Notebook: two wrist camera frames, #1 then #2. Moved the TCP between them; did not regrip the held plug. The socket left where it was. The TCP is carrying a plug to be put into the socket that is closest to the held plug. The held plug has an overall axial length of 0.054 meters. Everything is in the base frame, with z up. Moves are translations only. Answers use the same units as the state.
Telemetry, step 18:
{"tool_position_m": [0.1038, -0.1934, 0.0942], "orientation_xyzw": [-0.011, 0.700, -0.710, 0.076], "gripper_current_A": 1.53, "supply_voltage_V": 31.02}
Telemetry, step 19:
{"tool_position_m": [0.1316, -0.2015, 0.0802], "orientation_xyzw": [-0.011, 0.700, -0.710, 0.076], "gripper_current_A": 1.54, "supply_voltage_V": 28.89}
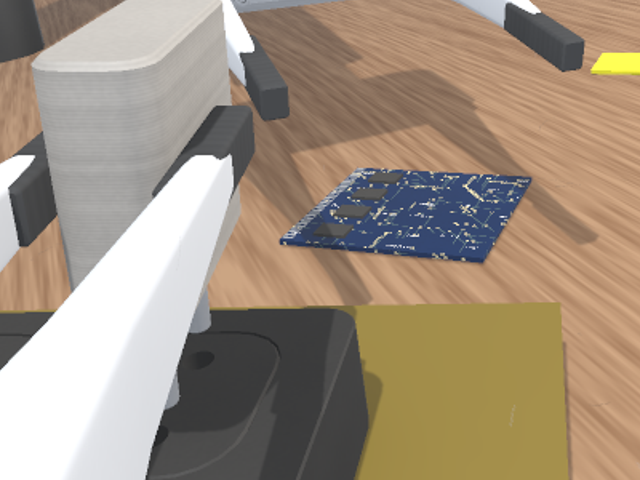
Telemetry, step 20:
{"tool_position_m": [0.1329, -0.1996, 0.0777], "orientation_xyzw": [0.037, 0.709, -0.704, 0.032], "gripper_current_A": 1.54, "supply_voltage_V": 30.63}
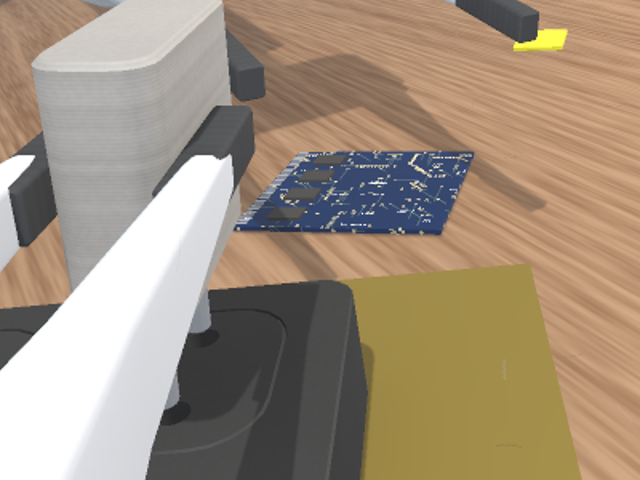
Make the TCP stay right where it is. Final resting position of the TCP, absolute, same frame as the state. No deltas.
[0.1329, -0.1996, 0.0777]
